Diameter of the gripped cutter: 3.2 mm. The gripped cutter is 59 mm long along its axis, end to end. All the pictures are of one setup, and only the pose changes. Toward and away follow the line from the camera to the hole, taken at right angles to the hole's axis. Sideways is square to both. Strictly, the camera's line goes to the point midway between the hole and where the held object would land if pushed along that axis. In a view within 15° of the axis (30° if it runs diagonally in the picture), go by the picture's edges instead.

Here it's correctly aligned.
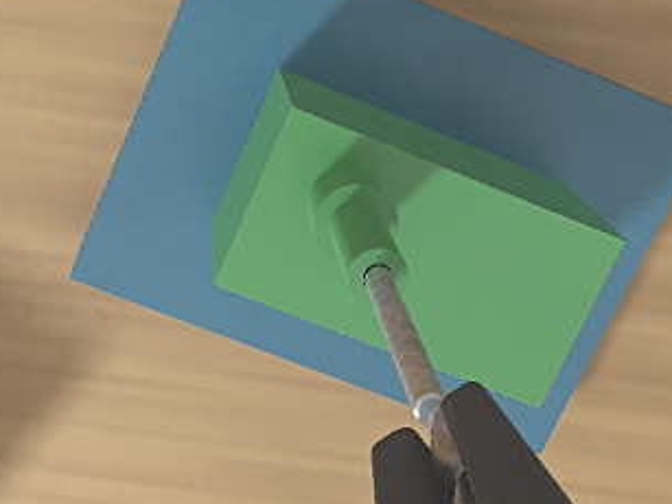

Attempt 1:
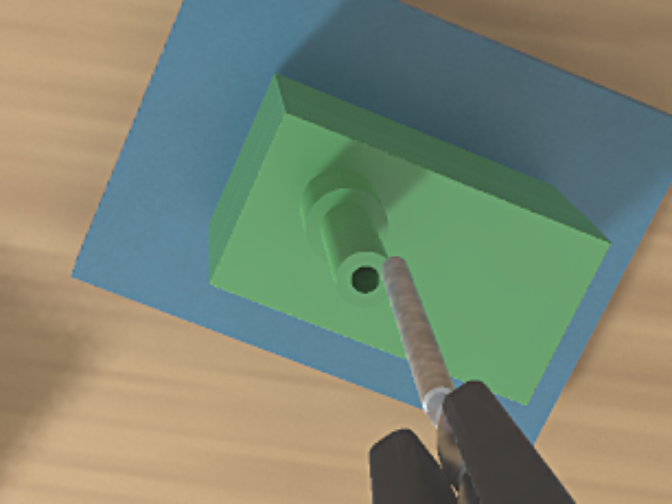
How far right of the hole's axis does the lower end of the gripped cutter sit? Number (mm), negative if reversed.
4
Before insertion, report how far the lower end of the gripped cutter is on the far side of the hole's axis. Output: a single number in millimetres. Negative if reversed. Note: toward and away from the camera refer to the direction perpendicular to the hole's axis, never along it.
-2
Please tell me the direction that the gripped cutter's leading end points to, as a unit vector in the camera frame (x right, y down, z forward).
[0.01, -0.21, 0.98]
